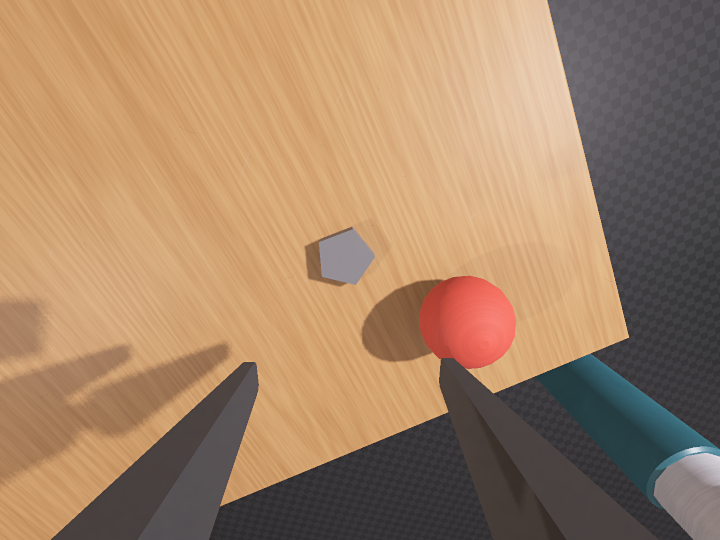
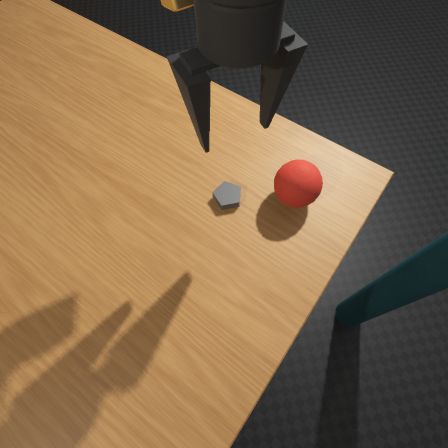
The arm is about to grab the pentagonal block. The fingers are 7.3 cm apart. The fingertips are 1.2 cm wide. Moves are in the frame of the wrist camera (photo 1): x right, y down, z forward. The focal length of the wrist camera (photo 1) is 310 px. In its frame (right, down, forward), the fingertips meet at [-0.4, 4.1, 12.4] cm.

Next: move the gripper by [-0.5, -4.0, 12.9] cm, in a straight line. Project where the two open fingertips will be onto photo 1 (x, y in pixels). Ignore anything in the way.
[303, 272] and [393, 271]

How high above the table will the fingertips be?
1.2 cm

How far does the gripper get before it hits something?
All the way

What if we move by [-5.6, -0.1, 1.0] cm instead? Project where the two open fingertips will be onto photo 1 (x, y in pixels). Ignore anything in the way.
[134, 363] and [305, 360]

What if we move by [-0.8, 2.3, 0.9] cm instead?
[246, 421] and [416, 416]

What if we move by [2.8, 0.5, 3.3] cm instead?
[334, 362] and [477, 359]

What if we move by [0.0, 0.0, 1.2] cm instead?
[266, 365] and [433, 361]

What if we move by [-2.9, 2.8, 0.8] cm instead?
[195, 434] and [367, 429]

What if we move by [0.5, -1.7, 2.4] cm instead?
[284, 322] and [436, 319]

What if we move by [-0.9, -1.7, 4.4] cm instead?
[267, 314] and [402, 312]

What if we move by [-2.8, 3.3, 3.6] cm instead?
[226, 414] and [368, 410]
